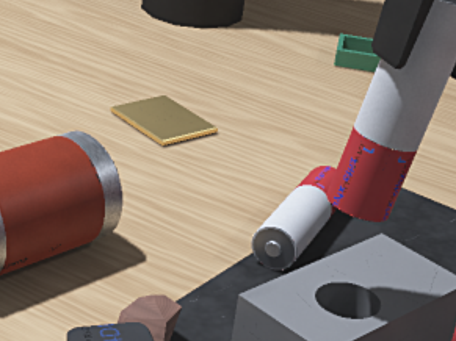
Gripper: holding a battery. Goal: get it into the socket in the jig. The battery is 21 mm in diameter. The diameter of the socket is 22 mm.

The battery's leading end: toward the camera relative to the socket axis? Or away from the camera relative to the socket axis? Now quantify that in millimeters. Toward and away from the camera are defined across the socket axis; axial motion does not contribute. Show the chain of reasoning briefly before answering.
Tip at (356, 206), socket at (348, 300)
Gap along the axis ≈ 32.2 mm
Pushed straight in, it lands at (338, 290)
Its miss has a component of 7.2 px away from the camera
Scale that way ≈ 1.58 px/mm
Offset = 7.2 / 1.58 = 4.6 mm
=> Away, 4.6 mm
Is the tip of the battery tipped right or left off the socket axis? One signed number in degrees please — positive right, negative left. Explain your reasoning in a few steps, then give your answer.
Tip at (356, 206)
50 mm back along its center line: (418, 59)
If it were straight, that would be at (388, 57)
The difference has a component of 29.2 px right
At about 3.42 px/mm, that's 29.2 / 3.42 = 8.5 mm
Its tail end leans asin(8.5 / 50) = 10° that way, so its tip points left
=> -10
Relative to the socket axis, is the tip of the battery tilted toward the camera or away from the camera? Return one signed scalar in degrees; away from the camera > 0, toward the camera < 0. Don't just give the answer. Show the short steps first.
If it were straight, the battery would be seen about 63° from end-on
It's seen about 70° from end-on
Its tail end leans 70 - 63 = 7° away from the camera, so its tip points toward the camera
=> -7
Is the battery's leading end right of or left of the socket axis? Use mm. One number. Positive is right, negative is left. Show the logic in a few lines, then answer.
Tip at (356, 206), socket at (348, 300)
Gap along the axis ≈ 32.2 mm
Pushed straight in, it lands at (338, 290)
Its miss has a component of 11.1 px left
Scale that way ≈ 3.04 px/mm
Offset = 11.1 / 3.04 = 3.7 mm
=> -3.7
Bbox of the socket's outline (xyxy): [315, 282, 381, 319]
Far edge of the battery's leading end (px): (358, 195)
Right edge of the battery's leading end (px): (387, 218)
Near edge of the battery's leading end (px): (355, 218)
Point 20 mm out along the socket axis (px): (359, 248)
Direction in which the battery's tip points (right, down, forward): [-0.29, 0.84, 0.47]
